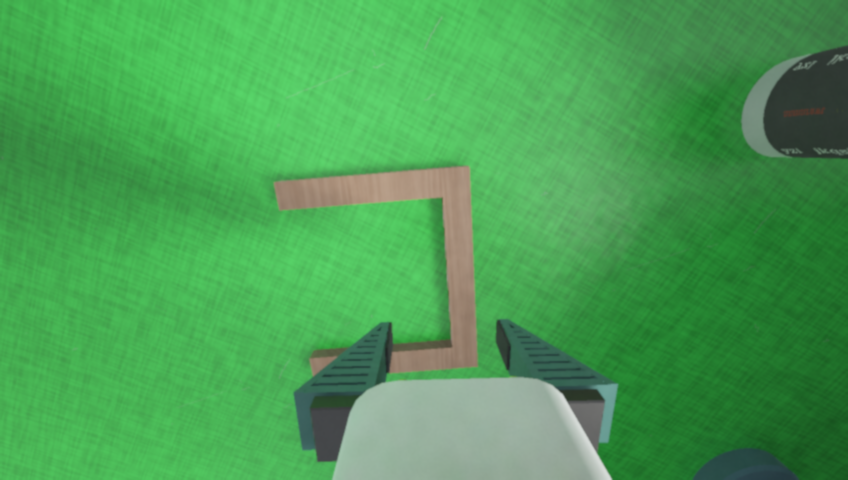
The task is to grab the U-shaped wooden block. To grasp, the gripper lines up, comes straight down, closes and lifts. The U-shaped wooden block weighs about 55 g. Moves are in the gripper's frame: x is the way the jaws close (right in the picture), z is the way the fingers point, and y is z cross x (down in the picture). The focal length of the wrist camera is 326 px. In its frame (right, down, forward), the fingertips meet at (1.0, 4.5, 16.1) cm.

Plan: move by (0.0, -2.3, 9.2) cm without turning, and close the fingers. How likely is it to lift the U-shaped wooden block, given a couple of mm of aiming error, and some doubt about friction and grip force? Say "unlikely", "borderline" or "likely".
borderline
